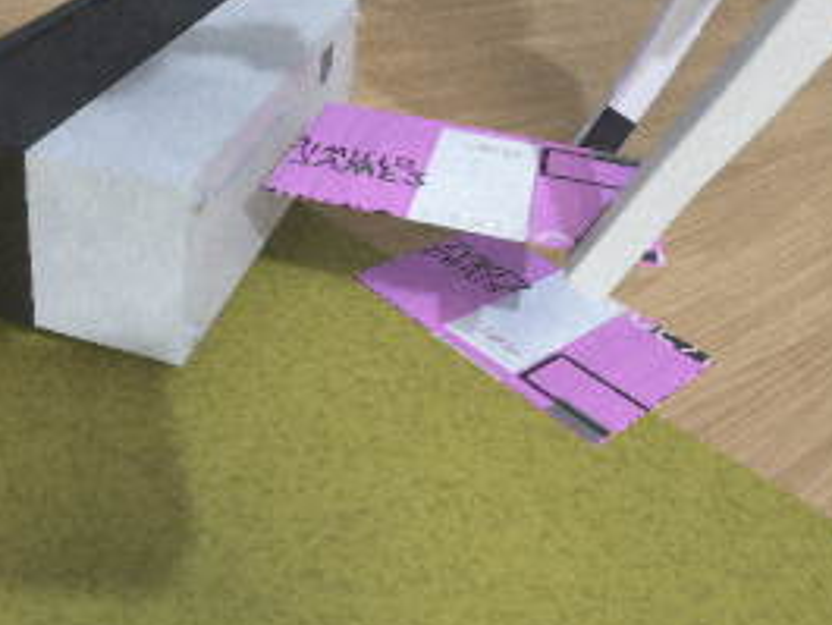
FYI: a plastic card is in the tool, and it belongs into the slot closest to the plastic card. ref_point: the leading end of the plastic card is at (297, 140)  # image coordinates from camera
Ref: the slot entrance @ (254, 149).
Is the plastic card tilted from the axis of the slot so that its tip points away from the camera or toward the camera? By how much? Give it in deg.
0°

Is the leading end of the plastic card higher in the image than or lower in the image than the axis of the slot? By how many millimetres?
higher, 3.8 mm

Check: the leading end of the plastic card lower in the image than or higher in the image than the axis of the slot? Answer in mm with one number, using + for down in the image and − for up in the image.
-3.8

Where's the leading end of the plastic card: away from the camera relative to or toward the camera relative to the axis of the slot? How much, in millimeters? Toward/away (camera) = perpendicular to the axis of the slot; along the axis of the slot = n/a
Unclear from this view: probably between 3.0 mm toward and 9.0 mm away. I'd look again from closer, or from another side.

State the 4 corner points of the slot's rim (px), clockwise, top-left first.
(288, 104), (288, 112), (213, 204), (213, 195)

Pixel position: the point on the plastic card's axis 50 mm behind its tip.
(506, 180)

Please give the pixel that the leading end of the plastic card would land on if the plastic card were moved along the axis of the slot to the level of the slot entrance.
(264, 134)

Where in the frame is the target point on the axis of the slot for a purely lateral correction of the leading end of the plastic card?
(288, 155)

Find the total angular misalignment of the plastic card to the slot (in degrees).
0°
